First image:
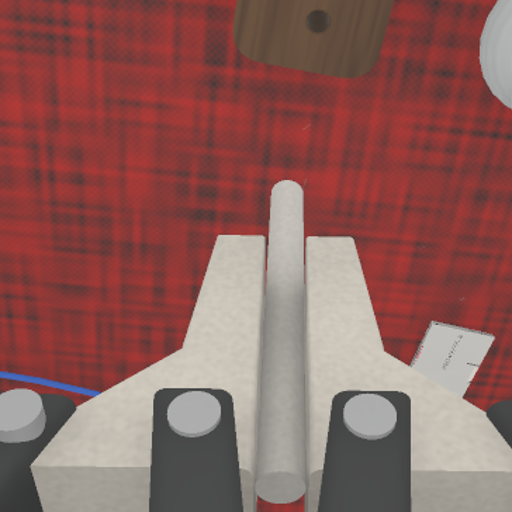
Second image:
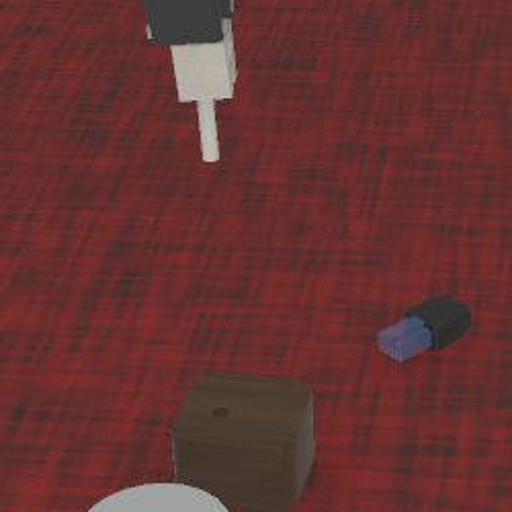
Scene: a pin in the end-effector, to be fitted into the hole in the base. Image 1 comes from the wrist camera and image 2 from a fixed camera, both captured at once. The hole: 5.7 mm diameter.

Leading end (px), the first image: [287, 193]
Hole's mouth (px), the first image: [318, 22]
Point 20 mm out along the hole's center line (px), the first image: [320, 49]
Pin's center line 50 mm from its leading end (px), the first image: [280, 470]
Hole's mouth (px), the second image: [220, 411]
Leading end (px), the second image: [211, 158]
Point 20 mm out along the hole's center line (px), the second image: [217, 358]
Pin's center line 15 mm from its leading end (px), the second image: [206, 113]
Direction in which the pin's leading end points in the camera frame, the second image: [0.04, 0.90, 0.43]
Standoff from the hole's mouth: 87.4 mm
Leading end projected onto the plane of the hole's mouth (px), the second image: [225, 398]
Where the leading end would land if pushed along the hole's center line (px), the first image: [289, 17]
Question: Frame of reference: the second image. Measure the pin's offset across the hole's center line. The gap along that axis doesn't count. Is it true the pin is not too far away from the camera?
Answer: No
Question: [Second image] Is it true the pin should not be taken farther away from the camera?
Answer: Yes
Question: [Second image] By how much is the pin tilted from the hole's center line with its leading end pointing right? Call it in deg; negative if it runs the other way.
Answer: +2
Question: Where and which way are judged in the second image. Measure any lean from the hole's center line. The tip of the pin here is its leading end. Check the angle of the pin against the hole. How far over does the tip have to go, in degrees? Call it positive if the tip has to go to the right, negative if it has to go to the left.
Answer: -2°
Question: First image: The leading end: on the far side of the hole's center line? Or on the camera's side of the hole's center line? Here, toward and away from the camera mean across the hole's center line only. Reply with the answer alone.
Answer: Camera's side
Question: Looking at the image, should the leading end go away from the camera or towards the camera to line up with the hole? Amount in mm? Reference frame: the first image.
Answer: Away, 1.5 mm
